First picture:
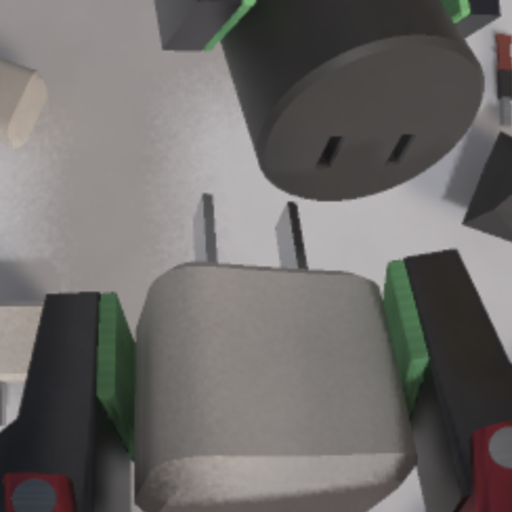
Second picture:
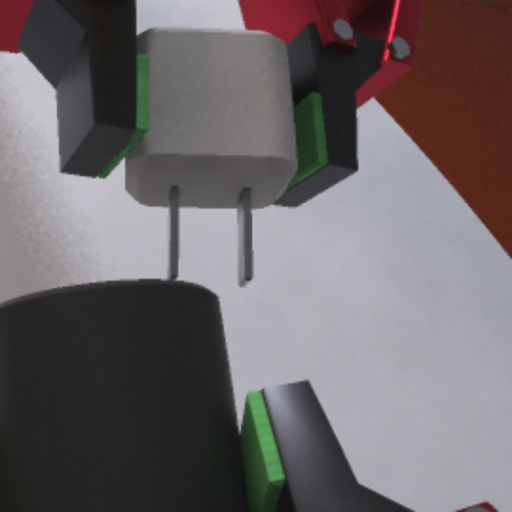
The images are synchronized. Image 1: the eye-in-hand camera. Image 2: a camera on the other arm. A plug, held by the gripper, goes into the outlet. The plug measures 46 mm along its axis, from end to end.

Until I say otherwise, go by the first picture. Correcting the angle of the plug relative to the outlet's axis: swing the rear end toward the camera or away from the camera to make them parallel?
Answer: Away

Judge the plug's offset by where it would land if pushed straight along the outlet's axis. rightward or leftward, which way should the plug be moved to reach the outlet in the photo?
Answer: rightward

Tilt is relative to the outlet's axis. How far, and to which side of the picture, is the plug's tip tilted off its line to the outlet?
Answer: 7° to the right

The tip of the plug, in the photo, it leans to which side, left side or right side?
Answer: right

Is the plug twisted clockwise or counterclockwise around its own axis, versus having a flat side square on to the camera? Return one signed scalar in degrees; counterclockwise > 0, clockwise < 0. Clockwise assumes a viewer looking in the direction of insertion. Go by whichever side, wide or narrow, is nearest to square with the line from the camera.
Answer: -19

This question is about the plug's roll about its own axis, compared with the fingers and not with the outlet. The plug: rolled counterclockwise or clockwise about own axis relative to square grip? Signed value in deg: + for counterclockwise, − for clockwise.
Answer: -19
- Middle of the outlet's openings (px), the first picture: [366, 151]
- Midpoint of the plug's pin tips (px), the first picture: [244, 209]
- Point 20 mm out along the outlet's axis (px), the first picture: [411, 257]
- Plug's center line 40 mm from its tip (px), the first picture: [271, 465]
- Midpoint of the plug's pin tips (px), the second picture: [209, 283]
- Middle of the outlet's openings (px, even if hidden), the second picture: [97, 320]
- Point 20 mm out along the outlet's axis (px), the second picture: [84, 204]
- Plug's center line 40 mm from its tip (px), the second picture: [205, 78]
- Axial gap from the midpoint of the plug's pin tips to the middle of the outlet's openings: 5.3 mm
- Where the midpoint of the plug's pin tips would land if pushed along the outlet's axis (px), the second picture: [214, 313]
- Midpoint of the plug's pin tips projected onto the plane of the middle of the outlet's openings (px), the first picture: [236, 181]
